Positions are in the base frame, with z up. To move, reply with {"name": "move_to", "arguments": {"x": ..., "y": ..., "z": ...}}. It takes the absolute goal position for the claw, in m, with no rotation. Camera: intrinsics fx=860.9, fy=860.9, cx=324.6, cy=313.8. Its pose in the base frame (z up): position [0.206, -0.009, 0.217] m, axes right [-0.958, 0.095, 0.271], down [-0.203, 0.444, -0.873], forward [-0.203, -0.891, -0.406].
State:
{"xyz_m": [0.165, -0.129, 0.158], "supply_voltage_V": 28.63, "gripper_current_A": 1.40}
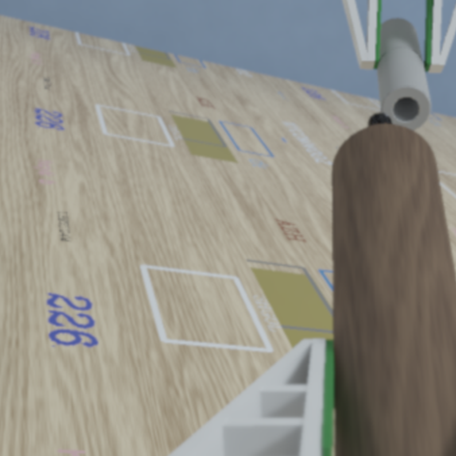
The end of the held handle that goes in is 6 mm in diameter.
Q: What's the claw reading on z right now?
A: 0.158 m
